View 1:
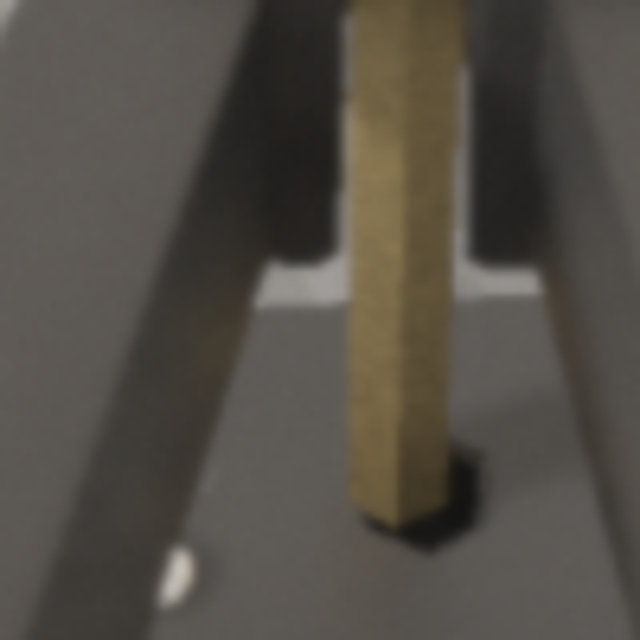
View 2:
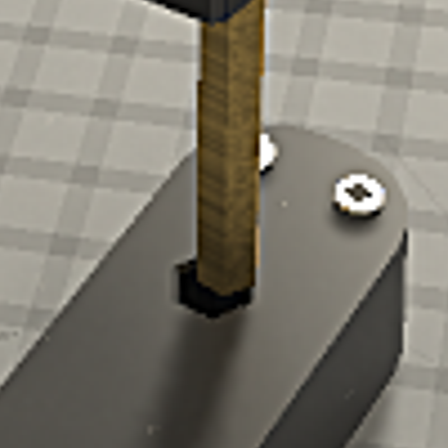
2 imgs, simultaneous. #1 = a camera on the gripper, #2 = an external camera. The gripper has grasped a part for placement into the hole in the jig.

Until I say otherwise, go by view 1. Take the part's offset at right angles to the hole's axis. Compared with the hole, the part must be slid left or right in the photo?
Right
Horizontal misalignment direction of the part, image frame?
left
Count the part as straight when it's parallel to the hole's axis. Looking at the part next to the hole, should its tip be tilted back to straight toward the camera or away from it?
Its tip should be tilted back away from the camera.
